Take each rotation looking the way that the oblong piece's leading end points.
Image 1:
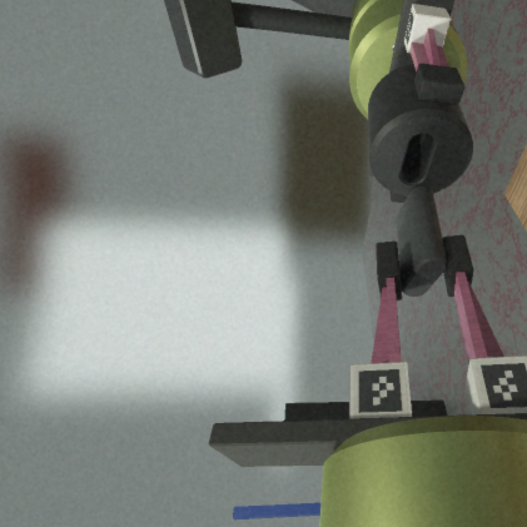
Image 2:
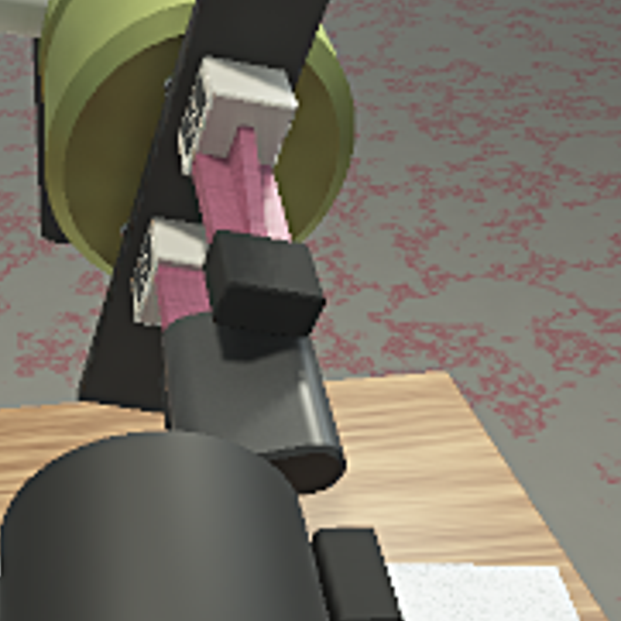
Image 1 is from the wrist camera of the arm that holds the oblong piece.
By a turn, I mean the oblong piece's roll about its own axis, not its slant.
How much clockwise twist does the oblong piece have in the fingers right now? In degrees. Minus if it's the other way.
27
